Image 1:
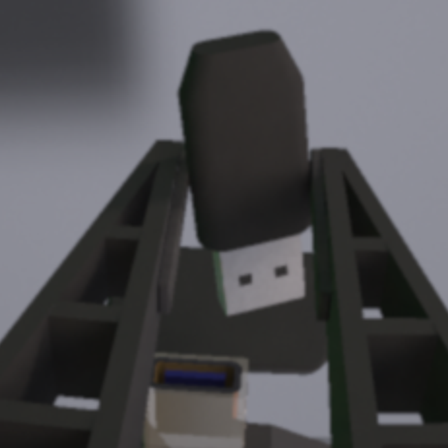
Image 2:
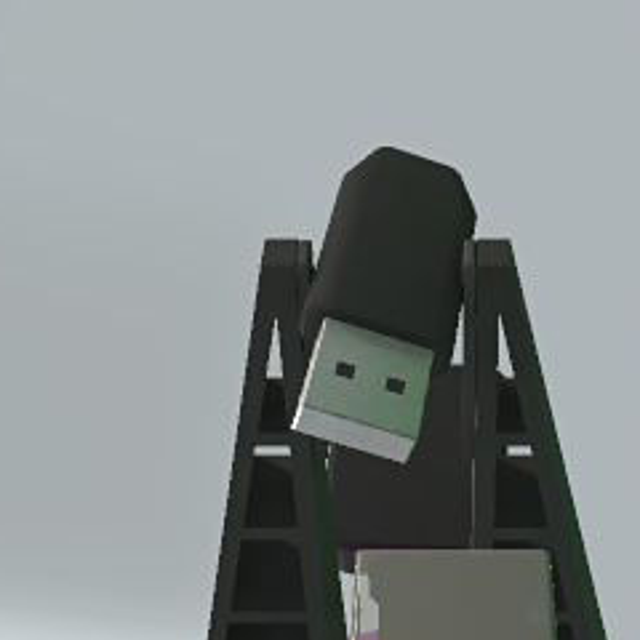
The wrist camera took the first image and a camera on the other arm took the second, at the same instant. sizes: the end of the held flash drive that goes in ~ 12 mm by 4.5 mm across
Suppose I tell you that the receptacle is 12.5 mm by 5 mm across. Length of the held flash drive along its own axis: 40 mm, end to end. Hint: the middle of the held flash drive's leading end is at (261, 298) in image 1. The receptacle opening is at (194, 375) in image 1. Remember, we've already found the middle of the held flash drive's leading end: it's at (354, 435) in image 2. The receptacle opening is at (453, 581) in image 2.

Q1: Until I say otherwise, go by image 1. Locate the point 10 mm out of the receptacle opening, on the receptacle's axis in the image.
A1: (195, 329)
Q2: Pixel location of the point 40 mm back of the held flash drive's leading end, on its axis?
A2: (236, 45)
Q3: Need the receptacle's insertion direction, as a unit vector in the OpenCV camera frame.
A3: [-0.04, 0.92, 0.38]
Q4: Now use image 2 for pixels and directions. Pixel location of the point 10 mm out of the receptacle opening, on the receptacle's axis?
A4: (453, 492)
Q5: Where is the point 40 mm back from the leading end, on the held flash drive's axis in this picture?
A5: (414, 174)
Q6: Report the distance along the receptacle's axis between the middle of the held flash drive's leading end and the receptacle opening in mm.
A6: 17.5 mm
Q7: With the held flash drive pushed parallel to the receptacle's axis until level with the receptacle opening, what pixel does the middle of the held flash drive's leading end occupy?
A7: (342, 585)
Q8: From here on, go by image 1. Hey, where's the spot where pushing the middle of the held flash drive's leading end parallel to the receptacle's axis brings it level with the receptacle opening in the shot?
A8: (256, 380)
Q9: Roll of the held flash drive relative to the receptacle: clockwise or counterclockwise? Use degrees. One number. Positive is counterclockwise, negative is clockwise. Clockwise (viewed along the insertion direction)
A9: 18
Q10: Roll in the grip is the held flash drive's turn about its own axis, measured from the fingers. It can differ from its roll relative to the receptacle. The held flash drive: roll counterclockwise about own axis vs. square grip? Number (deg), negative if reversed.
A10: 18
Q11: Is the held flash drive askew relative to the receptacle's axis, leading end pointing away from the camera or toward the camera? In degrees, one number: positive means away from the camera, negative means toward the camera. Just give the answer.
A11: -4
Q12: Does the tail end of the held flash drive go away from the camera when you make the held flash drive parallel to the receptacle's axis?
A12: No
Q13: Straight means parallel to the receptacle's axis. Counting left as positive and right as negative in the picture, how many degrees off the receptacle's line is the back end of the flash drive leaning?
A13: 7°
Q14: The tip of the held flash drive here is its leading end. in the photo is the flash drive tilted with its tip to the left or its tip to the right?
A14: right
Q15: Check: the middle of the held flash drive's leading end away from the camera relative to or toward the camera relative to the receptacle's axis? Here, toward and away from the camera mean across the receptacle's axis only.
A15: Toward
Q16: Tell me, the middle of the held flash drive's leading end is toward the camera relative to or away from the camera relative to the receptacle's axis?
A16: Toward
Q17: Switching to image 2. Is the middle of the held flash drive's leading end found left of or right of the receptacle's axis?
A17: Left
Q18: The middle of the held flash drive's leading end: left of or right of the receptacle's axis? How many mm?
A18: Left, 9.7 mm
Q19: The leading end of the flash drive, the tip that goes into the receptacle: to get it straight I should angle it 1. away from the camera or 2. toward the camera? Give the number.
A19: 2
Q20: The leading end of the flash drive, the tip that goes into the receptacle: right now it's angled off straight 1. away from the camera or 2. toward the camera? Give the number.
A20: 1
